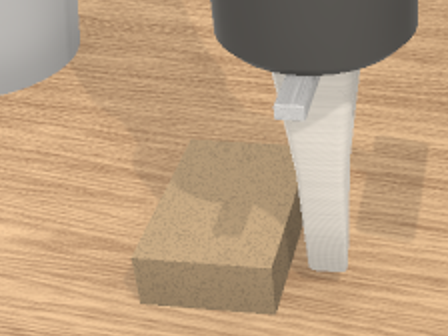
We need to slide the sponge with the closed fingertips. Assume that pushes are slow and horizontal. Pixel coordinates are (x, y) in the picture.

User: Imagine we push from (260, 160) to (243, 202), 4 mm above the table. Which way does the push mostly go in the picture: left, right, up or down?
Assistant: down

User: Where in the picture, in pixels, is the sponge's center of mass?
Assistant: (230, 221)

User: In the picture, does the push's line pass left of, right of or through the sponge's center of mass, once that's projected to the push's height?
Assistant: Through it

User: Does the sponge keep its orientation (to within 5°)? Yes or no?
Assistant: Yes
